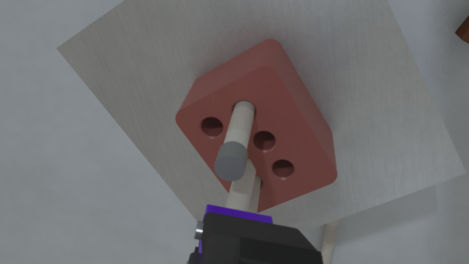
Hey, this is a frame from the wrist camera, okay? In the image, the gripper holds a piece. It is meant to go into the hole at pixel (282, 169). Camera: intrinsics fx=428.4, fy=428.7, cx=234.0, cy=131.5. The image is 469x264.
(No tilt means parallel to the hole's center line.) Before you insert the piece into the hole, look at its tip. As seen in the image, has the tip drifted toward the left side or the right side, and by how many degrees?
The right side, 2 degrees

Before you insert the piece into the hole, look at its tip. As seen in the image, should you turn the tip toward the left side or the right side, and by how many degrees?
The left side, 2 degrees

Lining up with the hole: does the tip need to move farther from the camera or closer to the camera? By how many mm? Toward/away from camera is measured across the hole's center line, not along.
3.9 mm farther

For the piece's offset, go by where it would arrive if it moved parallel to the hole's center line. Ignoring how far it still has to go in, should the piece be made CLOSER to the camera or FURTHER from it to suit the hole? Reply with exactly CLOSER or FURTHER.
FURTHER

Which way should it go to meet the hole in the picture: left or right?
Right

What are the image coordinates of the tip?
(248, 160)

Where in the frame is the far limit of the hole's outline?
(281, 178)

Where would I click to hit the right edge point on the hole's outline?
(293, 171)

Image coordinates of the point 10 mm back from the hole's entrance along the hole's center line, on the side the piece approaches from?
(281, 183)

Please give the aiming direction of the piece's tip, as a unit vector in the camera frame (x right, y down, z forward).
[0.17, -0.49, 0.85]

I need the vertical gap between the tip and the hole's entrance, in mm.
2.5

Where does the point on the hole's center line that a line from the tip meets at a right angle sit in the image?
(282, 173)

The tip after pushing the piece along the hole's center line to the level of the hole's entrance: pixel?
(248, 157)

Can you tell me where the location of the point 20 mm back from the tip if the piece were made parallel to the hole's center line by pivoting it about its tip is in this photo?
(242, 189)
